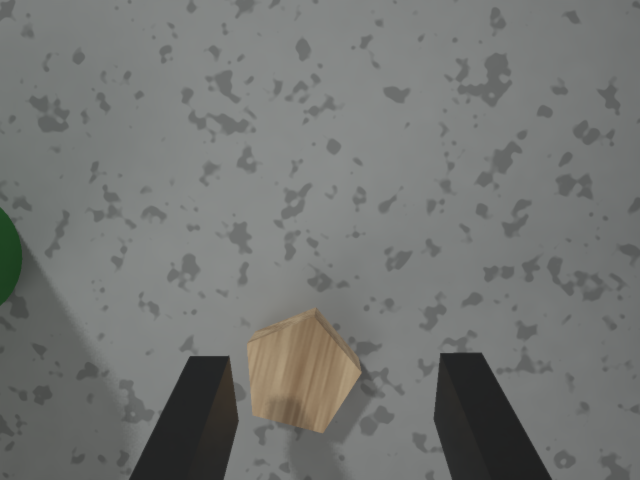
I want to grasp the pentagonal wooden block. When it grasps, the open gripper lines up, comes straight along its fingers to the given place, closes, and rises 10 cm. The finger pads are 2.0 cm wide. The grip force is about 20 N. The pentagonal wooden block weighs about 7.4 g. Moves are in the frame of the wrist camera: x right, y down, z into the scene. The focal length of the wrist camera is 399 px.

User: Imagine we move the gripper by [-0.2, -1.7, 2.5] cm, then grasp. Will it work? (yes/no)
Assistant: no
